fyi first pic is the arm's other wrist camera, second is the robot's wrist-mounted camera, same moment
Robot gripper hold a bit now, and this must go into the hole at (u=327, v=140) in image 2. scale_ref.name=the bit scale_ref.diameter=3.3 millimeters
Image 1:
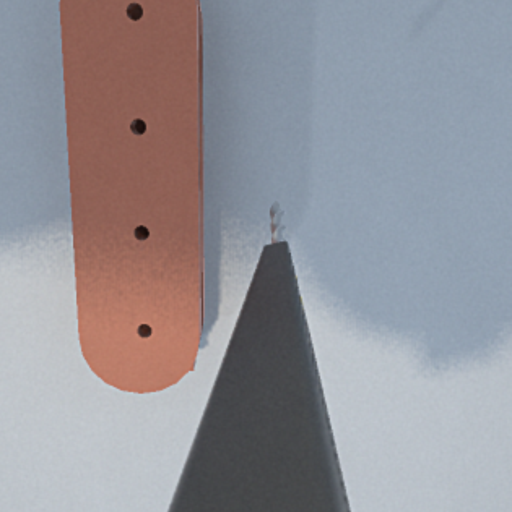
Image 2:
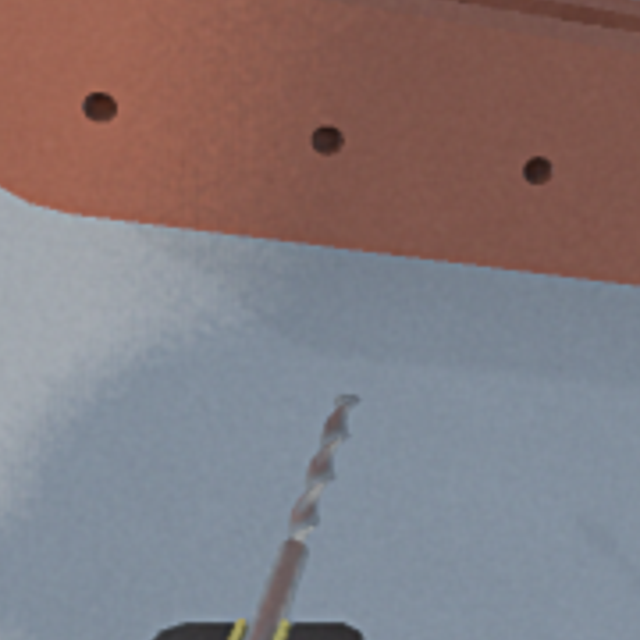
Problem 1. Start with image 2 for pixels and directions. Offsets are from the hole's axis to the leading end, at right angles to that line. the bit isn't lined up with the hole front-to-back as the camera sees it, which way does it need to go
forward, toward the camera

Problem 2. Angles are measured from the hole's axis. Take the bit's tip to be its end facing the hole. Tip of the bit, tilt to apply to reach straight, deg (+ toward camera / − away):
2.4°

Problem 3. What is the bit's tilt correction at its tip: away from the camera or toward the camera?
The tip needs 2.4° toward the camera.

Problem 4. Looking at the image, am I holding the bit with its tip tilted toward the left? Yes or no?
No

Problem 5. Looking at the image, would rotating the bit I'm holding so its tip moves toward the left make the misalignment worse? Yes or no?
No

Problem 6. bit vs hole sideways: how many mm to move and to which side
1.6 mm, left
